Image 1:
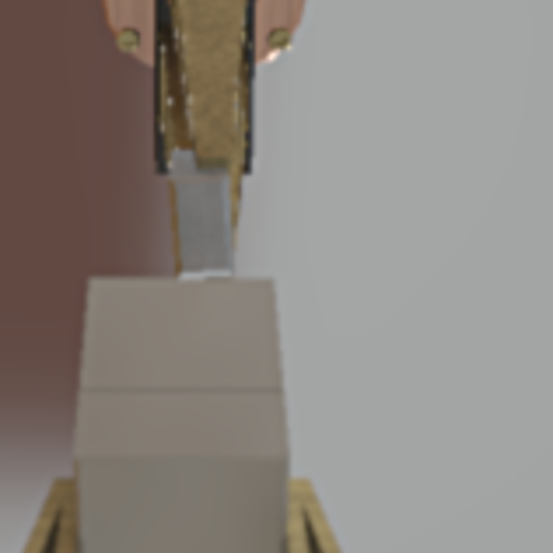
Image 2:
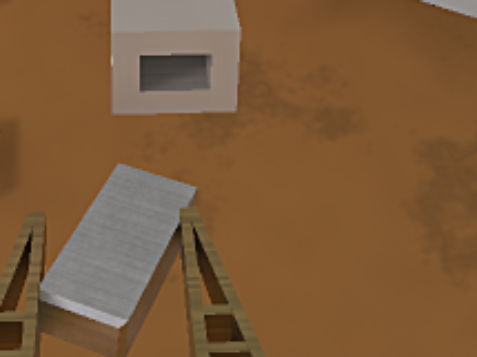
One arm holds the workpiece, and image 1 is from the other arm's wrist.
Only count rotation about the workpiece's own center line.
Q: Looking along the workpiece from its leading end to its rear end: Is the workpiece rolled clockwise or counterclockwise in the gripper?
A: counterclockwise
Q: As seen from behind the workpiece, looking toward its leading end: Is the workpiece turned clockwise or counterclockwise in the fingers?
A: clockwise
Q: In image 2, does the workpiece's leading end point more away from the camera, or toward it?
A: away
